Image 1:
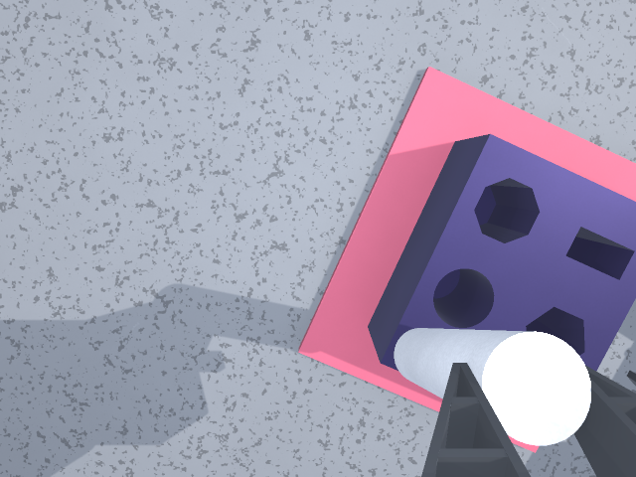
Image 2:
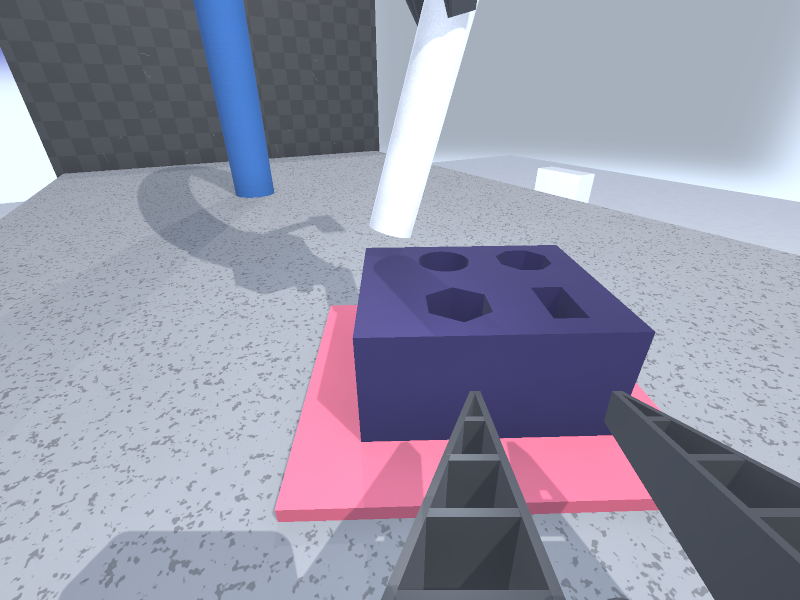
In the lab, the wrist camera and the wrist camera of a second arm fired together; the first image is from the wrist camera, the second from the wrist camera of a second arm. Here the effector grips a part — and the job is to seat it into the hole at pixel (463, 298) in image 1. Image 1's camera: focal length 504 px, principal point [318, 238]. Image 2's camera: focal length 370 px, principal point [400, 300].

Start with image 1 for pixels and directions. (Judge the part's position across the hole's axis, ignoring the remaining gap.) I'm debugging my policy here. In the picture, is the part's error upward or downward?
Downward
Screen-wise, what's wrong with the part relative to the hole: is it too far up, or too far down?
It's too far down on the screen.
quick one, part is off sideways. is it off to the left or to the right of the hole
to the left
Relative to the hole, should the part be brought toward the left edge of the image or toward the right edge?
It should be brought toward the right edge.
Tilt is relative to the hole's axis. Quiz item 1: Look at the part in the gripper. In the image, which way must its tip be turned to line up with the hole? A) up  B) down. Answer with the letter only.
A
